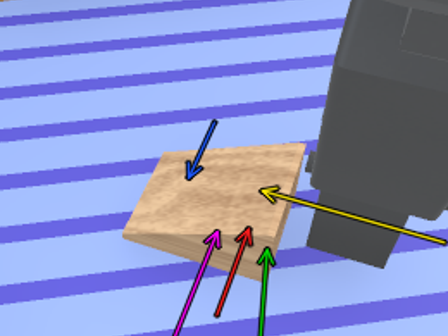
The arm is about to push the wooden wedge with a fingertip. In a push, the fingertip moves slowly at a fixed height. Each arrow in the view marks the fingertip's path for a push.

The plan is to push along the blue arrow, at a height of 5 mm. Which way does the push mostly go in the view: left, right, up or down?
down

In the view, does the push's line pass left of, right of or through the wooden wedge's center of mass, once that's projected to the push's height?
Left of it

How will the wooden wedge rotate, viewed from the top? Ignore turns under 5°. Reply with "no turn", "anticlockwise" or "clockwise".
anticlockwise
